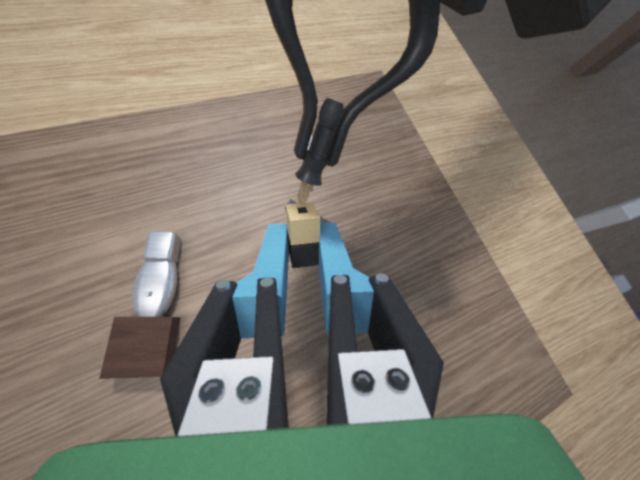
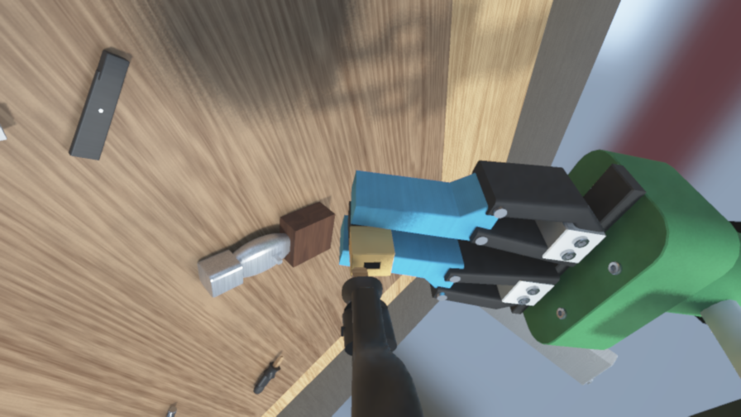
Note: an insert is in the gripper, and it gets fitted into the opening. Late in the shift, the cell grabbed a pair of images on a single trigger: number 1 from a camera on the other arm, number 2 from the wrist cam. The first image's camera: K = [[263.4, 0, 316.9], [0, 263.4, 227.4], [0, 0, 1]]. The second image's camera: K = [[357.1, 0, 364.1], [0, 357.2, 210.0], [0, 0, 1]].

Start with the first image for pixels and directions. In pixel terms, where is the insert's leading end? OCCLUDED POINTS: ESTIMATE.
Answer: (300, 202)
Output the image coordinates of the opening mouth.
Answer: (302, 210)
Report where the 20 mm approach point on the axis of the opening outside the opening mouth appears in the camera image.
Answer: (301, 168)
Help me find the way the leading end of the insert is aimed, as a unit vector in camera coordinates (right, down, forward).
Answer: [-0.33, 0.83, 0.45]
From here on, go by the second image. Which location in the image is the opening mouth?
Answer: (372, 265)
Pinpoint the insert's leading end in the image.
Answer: (358, 269)
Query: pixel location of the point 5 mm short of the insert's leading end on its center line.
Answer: (360, 277)
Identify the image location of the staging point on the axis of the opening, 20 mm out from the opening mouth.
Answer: (377, 315)
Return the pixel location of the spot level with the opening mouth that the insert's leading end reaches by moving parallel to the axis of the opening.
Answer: (358, 266)
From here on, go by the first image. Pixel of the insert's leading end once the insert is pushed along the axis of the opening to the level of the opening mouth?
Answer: (300, 205)
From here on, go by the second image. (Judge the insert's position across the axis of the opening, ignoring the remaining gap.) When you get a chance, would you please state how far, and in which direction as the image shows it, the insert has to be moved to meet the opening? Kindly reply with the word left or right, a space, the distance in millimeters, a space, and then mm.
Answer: right 5.0 mm
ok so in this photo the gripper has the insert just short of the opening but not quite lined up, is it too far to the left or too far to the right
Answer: too far to the left
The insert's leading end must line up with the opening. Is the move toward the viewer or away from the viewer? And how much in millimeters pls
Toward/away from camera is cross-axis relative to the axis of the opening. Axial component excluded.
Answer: 0.5 mm away
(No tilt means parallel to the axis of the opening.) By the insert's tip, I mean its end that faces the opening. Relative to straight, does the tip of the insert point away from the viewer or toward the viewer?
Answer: away
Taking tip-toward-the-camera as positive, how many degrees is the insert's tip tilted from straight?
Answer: -18 degrees
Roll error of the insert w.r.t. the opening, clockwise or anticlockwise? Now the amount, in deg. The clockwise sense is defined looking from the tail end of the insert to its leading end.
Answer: 1° anticlockwise
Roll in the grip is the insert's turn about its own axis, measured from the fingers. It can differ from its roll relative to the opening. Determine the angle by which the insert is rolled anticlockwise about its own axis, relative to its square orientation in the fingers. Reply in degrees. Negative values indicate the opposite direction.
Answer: -2
